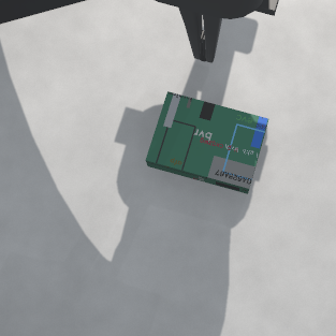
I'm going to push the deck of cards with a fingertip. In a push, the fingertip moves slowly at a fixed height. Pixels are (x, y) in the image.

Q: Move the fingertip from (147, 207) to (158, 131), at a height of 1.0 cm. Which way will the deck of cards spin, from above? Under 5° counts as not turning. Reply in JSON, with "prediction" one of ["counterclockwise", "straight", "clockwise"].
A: {"prediction": "clockwise"}
